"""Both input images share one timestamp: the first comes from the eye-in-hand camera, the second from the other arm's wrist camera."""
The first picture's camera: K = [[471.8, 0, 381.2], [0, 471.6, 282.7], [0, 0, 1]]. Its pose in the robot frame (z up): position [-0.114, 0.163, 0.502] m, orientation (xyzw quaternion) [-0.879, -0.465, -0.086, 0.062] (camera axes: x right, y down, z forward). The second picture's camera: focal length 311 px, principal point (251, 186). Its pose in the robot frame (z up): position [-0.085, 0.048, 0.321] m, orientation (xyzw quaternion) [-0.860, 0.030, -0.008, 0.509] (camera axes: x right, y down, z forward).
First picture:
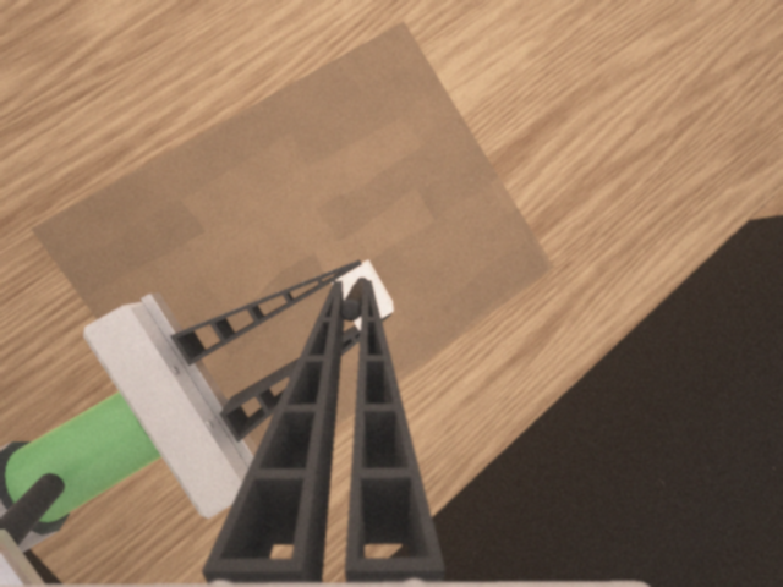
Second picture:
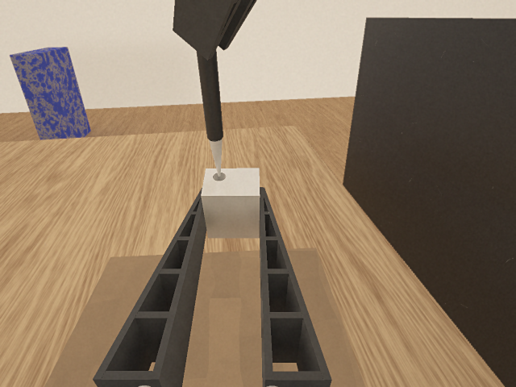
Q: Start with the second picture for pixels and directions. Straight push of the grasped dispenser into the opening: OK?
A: Yes. It's lined up and straight, so push it straight in.
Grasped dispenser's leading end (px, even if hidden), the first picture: (362, 283)
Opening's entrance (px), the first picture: (362, 283)
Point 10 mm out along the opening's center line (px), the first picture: (361, 285)
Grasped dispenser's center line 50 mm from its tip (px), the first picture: (357, 295)
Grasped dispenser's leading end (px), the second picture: (219, 175)
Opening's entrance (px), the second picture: (219, 176)
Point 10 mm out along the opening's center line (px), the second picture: (217, 162)
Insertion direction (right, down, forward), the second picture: [0.01, 0.73, 0.69]
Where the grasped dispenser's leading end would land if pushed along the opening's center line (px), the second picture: (219, 176)
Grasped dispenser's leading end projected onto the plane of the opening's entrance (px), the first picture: (362, 283)
